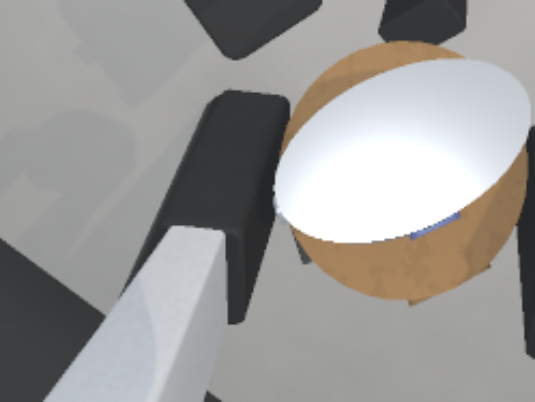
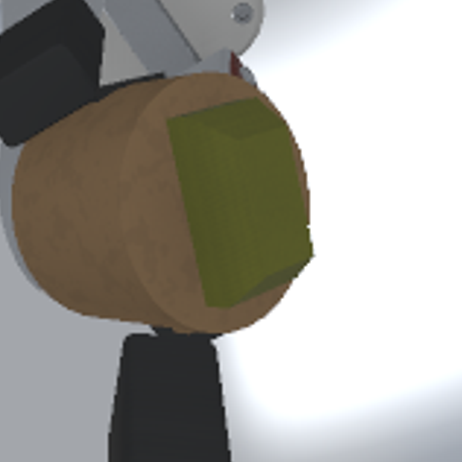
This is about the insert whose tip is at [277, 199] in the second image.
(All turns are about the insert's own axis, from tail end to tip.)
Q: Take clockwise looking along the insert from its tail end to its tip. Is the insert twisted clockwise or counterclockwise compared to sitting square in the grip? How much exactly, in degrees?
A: Counterclockwise, 29 deg
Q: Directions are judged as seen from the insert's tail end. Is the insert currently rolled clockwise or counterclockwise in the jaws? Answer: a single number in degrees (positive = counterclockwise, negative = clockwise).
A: 29
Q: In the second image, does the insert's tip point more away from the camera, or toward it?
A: Toward
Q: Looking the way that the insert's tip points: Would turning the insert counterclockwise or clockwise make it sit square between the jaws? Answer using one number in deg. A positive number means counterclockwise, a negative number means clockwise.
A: -29
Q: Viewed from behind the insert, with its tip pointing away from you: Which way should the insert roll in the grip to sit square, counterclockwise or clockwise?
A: Clockwise
